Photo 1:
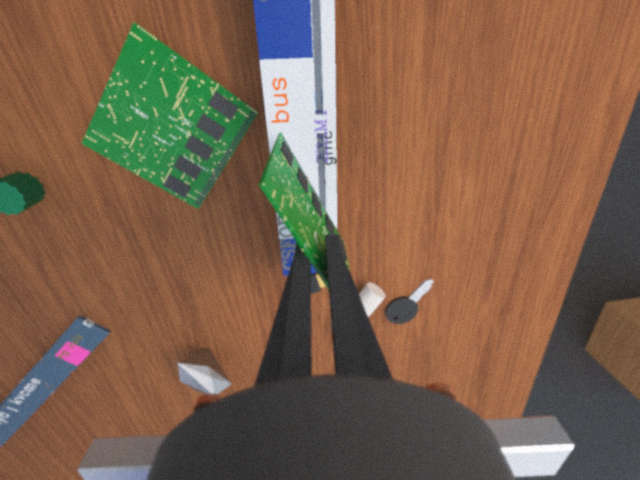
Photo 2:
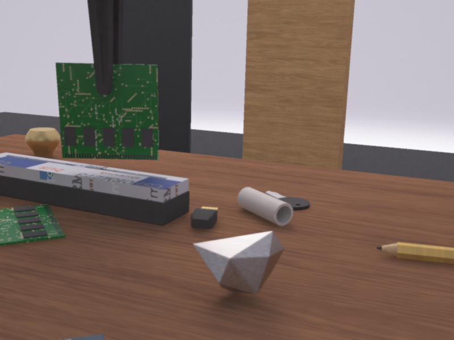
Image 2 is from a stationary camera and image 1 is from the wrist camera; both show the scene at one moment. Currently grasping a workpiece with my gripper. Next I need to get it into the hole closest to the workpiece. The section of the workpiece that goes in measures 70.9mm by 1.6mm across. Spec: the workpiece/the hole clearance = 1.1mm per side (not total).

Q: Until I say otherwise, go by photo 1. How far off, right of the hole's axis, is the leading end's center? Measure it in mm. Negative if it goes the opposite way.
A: -3.2

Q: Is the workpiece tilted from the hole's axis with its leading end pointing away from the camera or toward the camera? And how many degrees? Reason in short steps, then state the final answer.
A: If it were straight, the workpiece would be seen about 21° from end-on
It's seen about 22° from end-on
Its tail end leans 22 - 21 = 1° away from the camera, so its leading end points toward the camera
=> Toward, 1°

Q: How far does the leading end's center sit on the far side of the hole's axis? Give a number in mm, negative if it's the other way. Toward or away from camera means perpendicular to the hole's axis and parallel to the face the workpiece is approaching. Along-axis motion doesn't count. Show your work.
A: Photo 1: leading end at (314, 192), hole at (322, 199)
Photo 2: leading end at (110, 158), hole at (124, 172)
Let g be the gap along the axis, d the offset away from photo 1's camera, and s the offset to the right in photo 1
s ≈ -3.2 mm
In photo 1 it looks -4.6 mm out along the axis: 0.38 g + 0.93 d + 0.02 s = -4.6
In photo 2 it looks 10.2 mm out along the axis: 0.97 g - 0.09 d + 0.22 s = 10.2
Solving: g = 10.4 mm, d = -9.1 mm
=> -9.1

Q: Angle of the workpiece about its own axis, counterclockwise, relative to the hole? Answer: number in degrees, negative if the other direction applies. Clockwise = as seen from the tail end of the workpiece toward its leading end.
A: 26

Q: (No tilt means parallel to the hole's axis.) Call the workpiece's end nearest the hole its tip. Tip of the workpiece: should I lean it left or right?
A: Left.

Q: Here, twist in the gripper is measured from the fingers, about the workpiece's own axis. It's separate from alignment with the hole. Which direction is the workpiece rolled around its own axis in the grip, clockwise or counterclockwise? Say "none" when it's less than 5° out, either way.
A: Counterclockwise
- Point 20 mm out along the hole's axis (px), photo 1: (326, 213)
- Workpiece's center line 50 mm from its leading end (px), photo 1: (316, 240)
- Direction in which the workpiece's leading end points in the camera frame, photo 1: [-0.03, -0.51, 0.86]
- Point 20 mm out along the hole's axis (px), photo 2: (123, 146)
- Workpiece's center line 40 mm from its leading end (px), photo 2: (108, 105)
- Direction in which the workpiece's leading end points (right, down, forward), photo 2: [-0.03, 0.95, 0.31]
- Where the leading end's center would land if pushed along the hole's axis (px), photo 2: (111, 172)
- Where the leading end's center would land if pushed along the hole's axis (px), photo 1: (312, 186)
